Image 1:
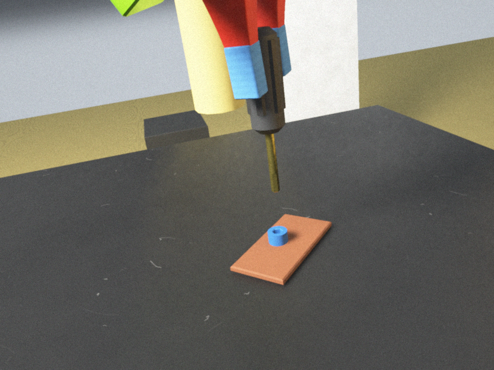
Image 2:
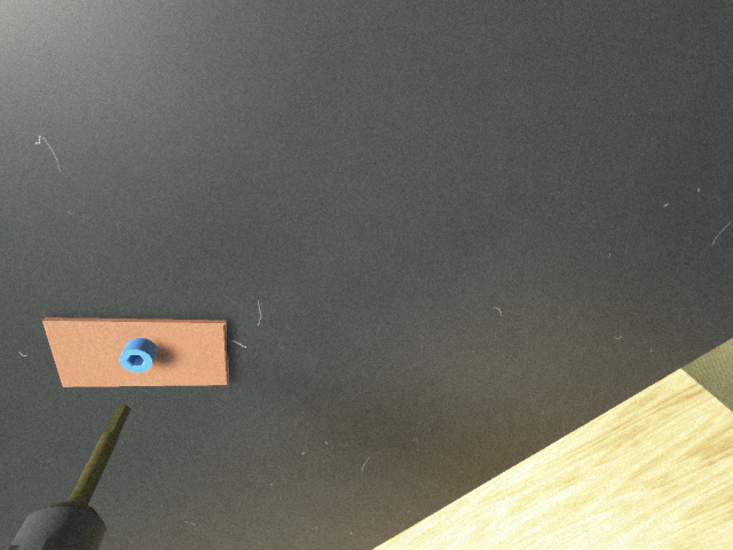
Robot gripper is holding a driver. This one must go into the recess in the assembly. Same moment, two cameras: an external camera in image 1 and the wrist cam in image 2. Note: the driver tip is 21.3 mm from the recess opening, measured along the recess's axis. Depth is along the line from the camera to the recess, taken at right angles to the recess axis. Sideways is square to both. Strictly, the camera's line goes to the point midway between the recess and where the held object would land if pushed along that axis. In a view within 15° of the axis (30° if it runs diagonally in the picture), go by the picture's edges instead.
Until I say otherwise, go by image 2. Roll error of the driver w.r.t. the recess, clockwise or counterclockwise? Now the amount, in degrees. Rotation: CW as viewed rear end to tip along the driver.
Counterclockwise, 5°
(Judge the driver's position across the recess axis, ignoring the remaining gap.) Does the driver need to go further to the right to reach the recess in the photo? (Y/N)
N
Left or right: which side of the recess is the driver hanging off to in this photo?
right
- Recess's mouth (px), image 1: (277, 230)
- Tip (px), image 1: (275, 190)
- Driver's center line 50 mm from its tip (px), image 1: (264, 92)
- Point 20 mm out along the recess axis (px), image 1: (273, 196)
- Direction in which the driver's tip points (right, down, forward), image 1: [0.13, 0.90, 0.41]
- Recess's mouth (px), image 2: (136, 361)
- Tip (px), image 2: (123, 408)
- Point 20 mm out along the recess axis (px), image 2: (112, 406)
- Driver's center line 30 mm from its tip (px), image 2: (75, 509)
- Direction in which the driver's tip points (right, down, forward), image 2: [-0.14, -0.49, 0.86]
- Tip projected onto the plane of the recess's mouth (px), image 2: (147, 360)
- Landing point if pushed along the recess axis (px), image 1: (279, 227)
